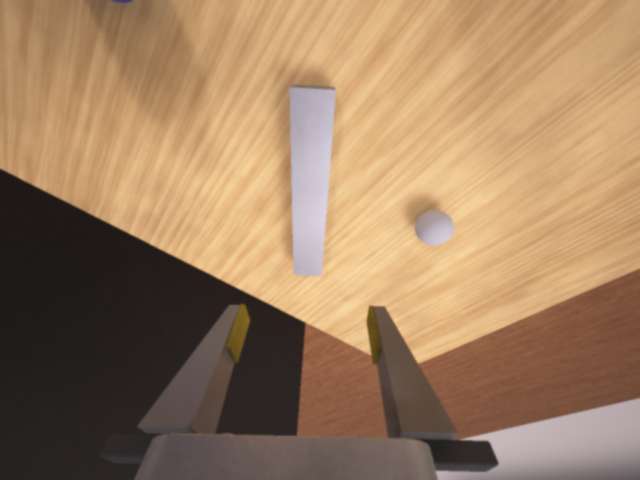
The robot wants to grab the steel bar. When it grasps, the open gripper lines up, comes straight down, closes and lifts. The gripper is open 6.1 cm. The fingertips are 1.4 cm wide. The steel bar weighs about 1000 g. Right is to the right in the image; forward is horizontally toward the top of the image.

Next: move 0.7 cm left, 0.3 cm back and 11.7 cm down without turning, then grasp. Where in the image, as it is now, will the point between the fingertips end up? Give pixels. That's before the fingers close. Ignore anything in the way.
(308, 205)

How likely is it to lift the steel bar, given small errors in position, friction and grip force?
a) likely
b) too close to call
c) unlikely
b

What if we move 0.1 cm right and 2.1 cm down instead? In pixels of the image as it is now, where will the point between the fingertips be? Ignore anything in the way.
(310, 282)

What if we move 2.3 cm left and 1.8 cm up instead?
(253, 345)

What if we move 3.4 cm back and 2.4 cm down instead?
(311, 313)

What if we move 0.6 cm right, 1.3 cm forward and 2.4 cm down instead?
(319, 261)

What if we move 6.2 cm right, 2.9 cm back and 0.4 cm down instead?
(413, 338)

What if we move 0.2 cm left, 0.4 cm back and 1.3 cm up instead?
(301, 340)

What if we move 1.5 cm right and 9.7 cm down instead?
(332, 215)

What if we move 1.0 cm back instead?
(307, 323)
